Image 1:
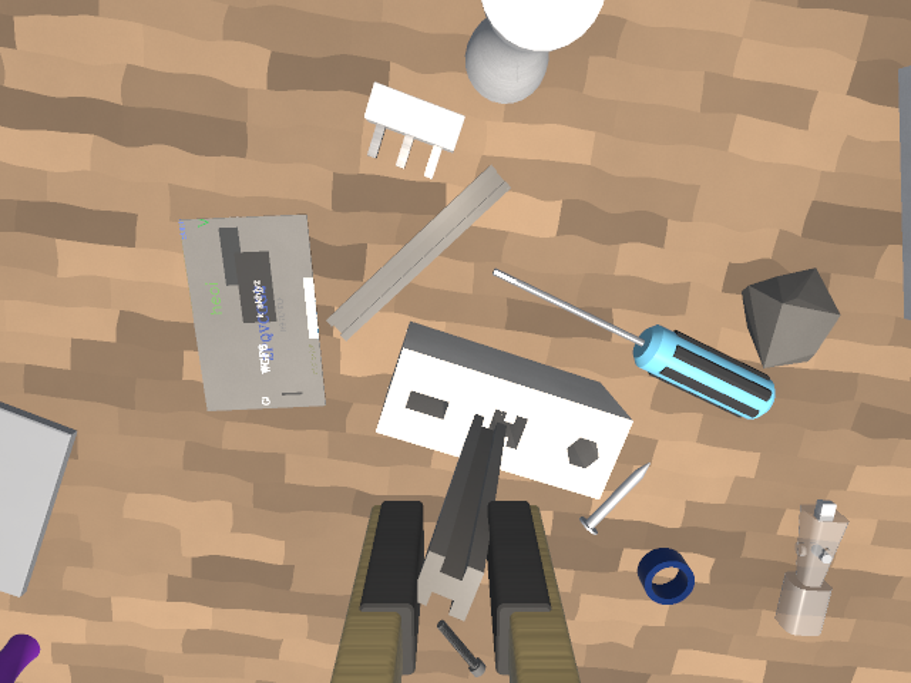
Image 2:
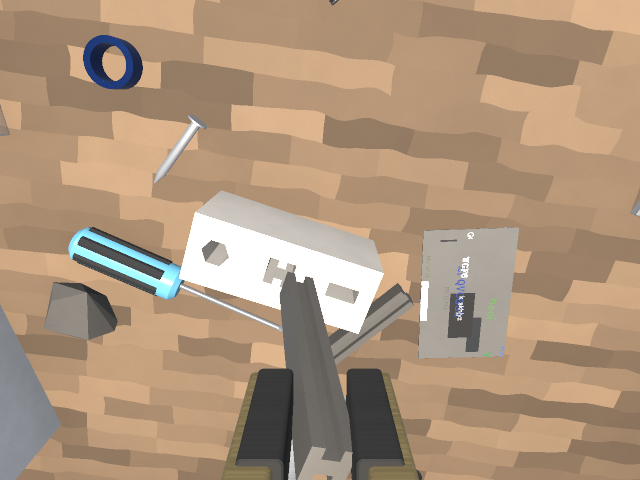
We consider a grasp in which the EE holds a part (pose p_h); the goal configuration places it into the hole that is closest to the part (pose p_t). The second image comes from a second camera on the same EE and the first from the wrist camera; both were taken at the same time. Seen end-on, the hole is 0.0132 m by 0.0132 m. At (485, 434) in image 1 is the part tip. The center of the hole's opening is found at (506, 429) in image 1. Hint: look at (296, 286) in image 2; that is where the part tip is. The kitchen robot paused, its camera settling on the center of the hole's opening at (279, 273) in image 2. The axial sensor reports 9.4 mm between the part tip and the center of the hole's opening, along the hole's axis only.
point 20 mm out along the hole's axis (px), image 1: (512, 451)
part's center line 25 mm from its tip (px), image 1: (478, 460)
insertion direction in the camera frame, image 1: [-0.02, -0.24, 0.97]
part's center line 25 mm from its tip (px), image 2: (301, 316)
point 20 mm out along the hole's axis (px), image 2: (274, 292)
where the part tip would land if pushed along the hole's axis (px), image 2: (297, 277)
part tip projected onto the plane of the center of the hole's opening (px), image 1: (483, 424)
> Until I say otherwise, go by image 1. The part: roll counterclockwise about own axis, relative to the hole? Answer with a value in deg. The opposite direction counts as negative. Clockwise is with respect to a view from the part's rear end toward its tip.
-0.7
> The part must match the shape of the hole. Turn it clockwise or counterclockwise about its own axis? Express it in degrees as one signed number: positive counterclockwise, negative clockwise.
0.7
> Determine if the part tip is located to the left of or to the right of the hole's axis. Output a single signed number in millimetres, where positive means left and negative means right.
8
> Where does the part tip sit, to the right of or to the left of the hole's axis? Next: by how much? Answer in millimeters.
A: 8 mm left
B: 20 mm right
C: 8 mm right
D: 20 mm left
A
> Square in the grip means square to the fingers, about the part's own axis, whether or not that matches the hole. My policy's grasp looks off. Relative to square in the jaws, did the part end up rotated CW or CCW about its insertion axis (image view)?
CW
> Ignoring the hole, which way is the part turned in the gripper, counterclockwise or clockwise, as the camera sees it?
It's turned clockwise in the gripper.
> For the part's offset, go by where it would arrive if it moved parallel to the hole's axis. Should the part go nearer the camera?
No
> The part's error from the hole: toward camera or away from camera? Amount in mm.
Toward camera, 4 mm.
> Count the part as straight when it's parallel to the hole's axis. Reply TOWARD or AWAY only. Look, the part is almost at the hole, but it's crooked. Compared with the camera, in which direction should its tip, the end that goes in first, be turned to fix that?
TOWARD
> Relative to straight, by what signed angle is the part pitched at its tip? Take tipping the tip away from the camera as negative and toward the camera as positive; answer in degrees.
-5.2°
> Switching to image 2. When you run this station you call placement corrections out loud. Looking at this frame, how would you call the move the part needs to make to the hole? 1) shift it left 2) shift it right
1
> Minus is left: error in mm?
9 mm
